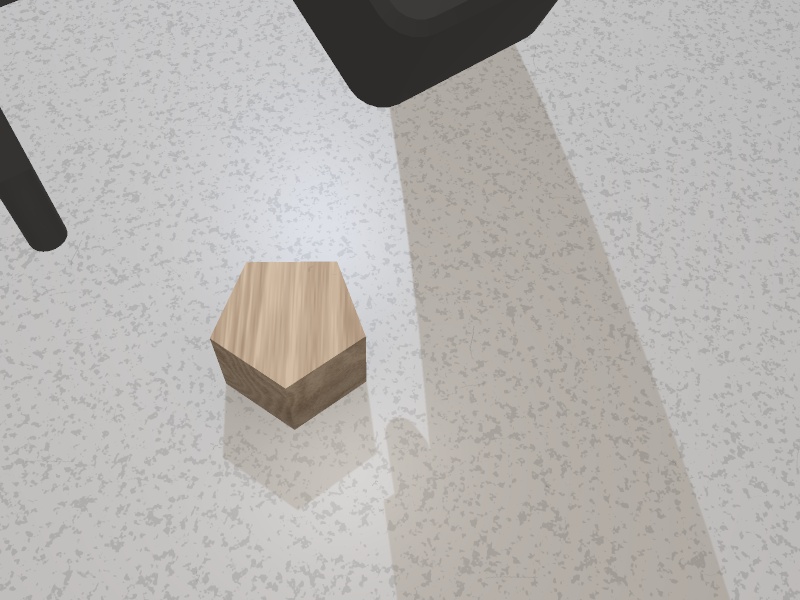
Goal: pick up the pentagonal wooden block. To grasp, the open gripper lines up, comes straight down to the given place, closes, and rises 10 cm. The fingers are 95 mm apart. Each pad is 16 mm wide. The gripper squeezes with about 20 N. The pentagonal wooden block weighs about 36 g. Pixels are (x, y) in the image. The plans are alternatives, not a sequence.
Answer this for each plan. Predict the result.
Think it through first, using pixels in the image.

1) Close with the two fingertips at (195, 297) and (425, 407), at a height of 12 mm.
Way in: clear.
The fingers overlap it by 22 mm from their tips.
Width at the pads: 49 mm
Once gripped, the pads press on it about 10° from head-on.
Weight: about 36 g
Center of mass: (293, 340), 2 mm horizontally from the middle of where it's gripped
The pads can hold that.
Answer: It's held firmly, and lifts cleanly.

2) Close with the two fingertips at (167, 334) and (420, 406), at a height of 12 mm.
Way in: clear.
The fingers overlap it by 22 mm from their tips.
Width at the pads: 44 mm
Once gripped, the pads press on it about 20° from head-on.
Weight: about 36 g
Center of mass: (293, 340), 9 mm horizontally from the middle of where it's gripped
The pads can hold that.
Answer: It's held firmly, and lifts cleanly.
